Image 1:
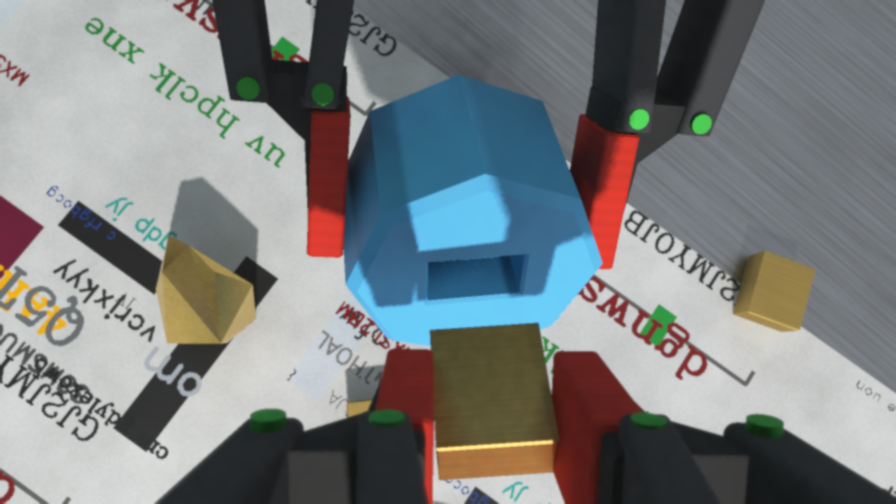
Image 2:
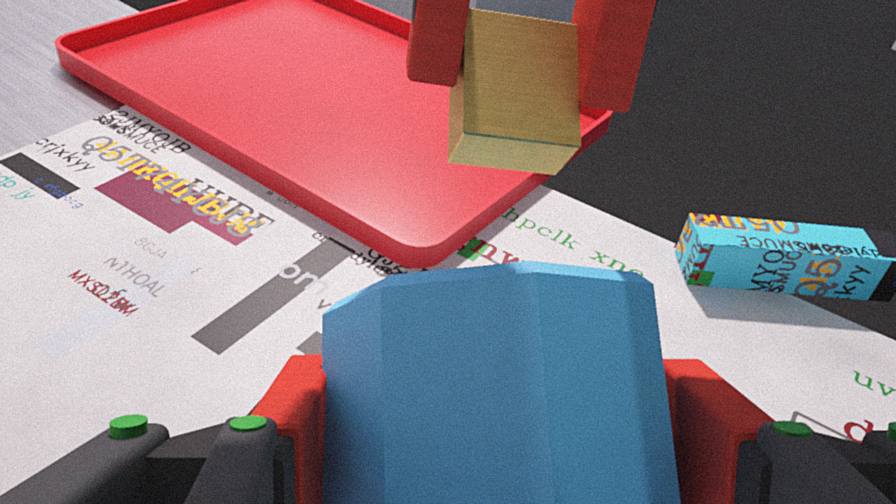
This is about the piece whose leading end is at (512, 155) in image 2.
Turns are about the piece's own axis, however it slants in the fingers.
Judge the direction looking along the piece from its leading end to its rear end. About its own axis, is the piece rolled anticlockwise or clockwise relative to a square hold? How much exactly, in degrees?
4° clockwise

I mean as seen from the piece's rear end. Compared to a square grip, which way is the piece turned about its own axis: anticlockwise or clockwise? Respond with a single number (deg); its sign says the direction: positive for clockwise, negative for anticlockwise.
-4
